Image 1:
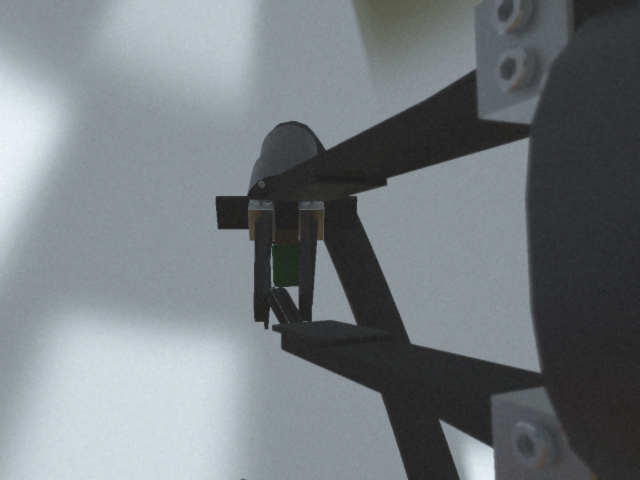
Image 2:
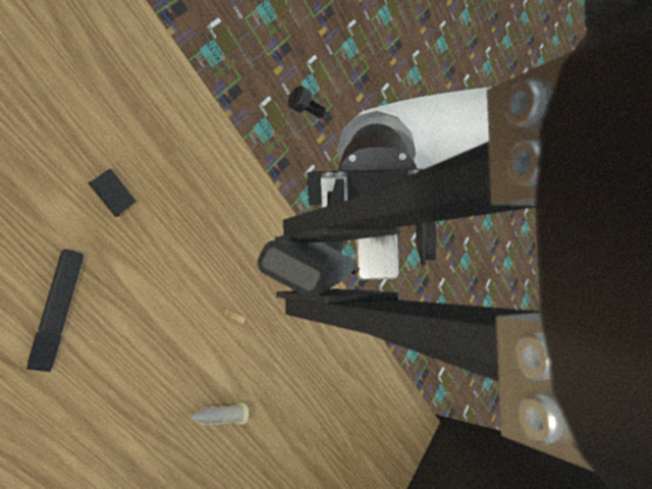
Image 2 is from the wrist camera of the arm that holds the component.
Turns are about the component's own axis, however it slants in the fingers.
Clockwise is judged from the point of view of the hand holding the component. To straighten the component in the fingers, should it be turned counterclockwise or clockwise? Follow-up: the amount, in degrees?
Counterclockwise, 29°
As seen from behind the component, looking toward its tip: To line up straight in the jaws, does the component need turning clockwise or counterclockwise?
Counterclockwise
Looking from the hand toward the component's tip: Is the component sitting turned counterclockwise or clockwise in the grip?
Clockwise
